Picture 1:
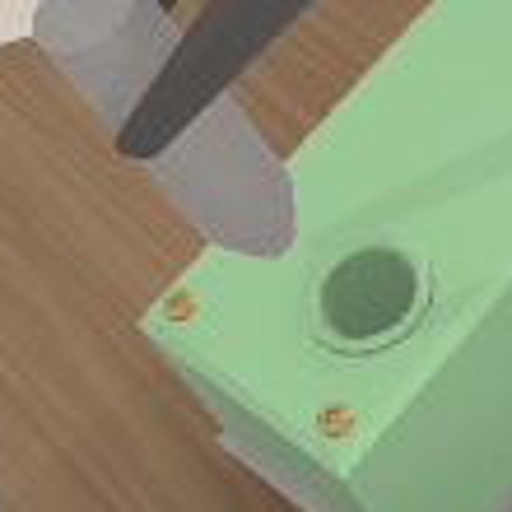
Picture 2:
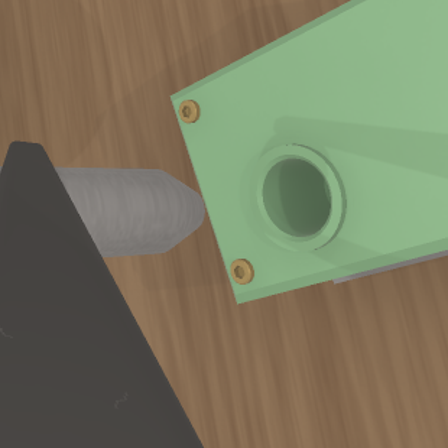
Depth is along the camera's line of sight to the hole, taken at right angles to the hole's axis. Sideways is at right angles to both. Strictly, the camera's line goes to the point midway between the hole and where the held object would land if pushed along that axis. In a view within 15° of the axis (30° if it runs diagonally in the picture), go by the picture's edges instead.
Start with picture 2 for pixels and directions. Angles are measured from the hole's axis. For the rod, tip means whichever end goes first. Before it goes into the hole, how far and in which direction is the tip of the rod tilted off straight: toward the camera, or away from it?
2.6° toward the camera
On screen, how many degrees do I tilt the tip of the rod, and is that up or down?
5.8°, up
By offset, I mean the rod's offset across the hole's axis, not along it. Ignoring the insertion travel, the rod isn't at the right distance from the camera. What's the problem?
It's too far from the camera.
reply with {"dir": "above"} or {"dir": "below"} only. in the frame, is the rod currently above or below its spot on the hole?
{"dir": "above"}
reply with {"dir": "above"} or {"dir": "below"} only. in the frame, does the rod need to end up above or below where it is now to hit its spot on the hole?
{"dir": "below"}
